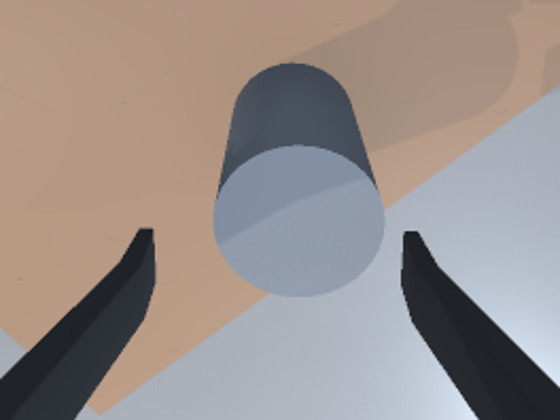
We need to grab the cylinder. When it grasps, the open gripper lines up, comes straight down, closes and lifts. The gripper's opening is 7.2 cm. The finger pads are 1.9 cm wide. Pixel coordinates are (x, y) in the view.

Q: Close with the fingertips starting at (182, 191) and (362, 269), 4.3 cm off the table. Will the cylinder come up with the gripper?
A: No.
